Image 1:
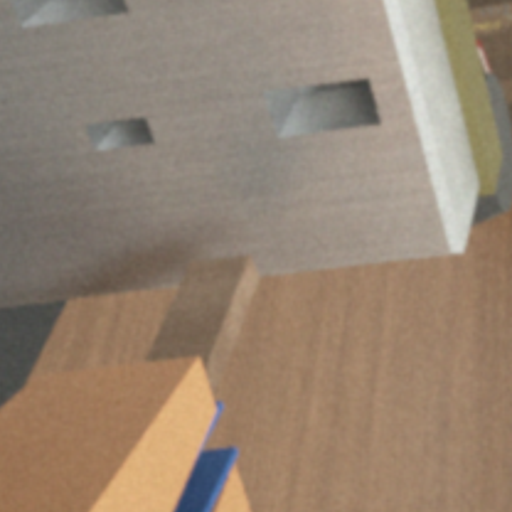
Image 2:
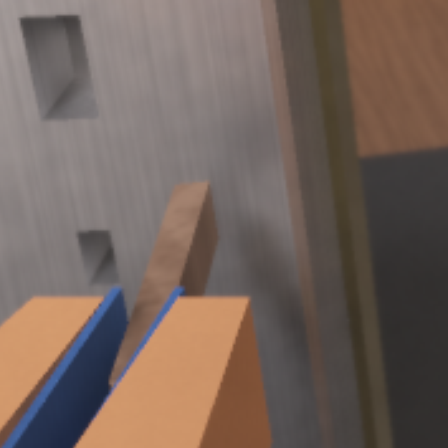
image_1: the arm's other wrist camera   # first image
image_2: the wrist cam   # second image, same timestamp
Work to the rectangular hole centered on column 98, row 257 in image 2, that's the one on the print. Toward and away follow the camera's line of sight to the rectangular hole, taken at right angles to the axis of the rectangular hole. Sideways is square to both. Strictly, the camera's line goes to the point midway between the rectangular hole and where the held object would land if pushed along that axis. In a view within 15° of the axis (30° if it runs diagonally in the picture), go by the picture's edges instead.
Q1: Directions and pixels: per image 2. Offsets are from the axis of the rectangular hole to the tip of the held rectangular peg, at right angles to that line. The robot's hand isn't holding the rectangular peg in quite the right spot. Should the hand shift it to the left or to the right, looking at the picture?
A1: It should shift it to the left.
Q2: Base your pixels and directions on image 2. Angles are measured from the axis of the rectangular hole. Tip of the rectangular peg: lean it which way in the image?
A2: Right
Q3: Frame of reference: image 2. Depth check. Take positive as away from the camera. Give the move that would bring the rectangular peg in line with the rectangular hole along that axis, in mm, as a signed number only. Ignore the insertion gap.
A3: +18
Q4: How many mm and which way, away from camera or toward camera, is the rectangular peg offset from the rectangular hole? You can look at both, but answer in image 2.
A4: 18 mm toward the camera.
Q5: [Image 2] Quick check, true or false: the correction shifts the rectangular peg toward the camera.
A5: False
